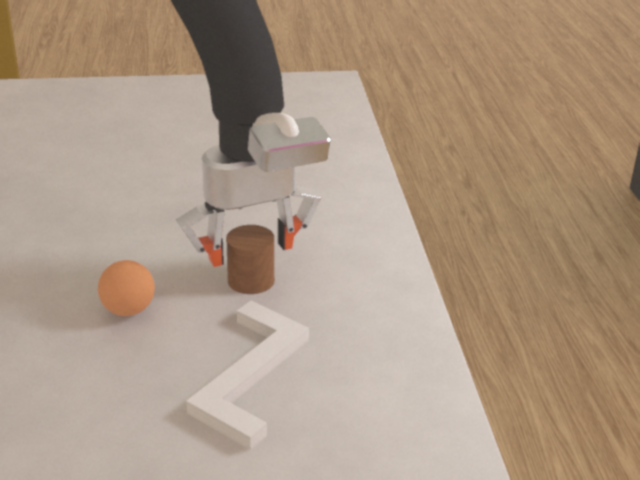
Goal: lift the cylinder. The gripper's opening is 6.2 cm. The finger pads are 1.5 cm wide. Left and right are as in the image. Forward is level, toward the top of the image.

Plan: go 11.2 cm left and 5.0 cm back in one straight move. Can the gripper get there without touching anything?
No.
